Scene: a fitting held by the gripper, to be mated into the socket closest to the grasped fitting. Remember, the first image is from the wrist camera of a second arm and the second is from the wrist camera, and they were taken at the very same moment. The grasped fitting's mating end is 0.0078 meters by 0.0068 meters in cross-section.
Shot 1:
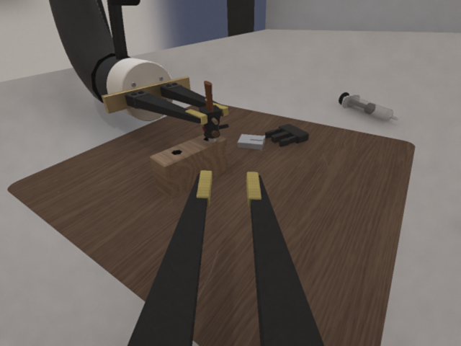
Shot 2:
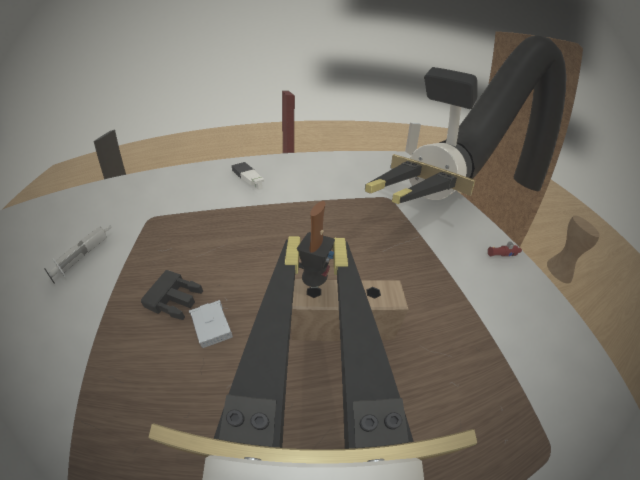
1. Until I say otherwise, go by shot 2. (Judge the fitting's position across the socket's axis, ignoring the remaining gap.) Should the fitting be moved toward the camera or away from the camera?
toward the camera
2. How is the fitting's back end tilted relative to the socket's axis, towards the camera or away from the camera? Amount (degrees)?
0 deg
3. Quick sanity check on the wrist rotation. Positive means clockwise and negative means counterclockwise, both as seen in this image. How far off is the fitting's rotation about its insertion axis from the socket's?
21°
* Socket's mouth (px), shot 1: (208, 138)
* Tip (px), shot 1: (212, 140)
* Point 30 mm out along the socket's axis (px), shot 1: (205, 108)
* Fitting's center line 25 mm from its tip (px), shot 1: (210, 115)
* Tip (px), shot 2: (314, 283)
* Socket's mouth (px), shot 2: (314, 291)
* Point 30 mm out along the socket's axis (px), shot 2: (315, 253)
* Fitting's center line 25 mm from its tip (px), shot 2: (315, 252)
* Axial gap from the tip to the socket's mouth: 0.2 mm
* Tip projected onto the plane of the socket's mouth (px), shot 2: (314, 283)
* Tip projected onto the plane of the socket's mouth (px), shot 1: (212, 140)
